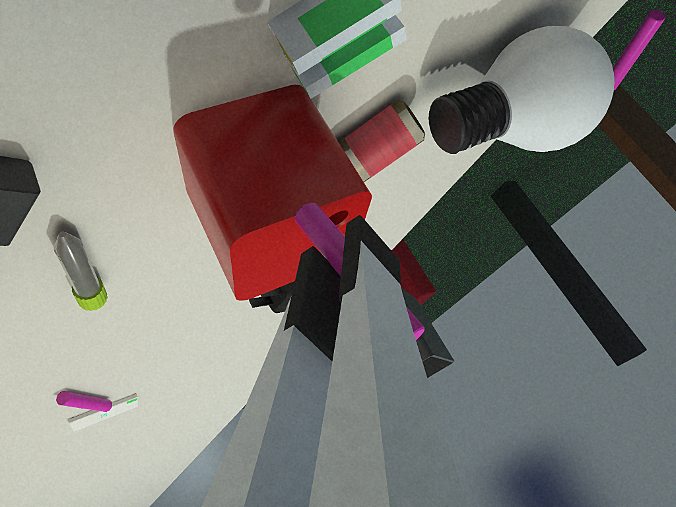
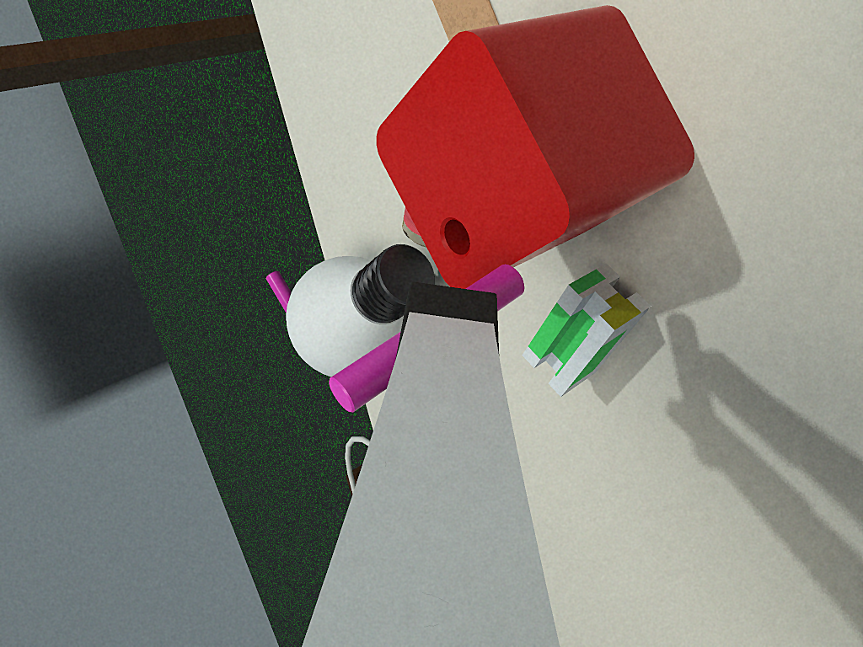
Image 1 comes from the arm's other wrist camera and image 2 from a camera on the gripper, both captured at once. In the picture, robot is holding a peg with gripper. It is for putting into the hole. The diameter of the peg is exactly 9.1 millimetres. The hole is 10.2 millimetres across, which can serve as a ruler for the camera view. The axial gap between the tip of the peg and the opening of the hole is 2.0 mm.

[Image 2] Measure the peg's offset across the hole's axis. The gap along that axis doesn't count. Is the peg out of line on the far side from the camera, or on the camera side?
On the camera side, 16.7 mm.
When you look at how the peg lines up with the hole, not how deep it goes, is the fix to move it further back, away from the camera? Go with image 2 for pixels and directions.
Yes
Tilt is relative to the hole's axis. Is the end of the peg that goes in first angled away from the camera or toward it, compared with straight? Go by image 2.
toward
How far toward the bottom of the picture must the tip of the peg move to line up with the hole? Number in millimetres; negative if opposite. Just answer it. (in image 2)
-16.3
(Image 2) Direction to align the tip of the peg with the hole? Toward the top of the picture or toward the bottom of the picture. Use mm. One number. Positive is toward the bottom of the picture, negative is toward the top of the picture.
-16.3
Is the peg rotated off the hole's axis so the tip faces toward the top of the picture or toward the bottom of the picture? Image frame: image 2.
Up
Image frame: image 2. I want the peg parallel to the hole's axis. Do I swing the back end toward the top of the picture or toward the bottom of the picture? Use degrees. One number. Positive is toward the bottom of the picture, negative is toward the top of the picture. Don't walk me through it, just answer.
-7
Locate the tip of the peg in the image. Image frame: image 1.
(305, 212)
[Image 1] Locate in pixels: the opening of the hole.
(337, 220)
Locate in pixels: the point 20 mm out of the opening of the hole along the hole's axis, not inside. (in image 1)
(363, 264)
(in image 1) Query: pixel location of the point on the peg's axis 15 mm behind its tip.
(332, 243)
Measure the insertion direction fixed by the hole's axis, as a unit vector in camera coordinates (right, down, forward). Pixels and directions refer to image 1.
[-0.46, -0.81, 0.37]
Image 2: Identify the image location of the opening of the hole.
(454, 238)
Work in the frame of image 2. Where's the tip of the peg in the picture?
(512, 279)
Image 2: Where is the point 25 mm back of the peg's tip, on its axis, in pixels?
(439, 328)
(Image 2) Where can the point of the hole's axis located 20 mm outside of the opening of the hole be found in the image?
(399, 261)
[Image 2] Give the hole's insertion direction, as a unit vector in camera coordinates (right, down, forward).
[0.74, -0.38, 0.56]
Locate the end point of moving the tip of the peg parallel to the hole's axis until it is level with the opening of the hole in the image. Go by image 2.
(517, 276)
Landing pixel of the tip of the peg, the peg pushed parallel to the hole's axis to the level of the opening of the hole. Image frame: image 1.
(302, 207)
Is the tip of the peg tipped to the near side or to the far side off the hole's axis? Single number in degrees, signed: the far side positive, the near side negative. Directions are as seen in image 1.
3
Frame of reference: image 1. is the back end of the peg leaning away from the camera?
no
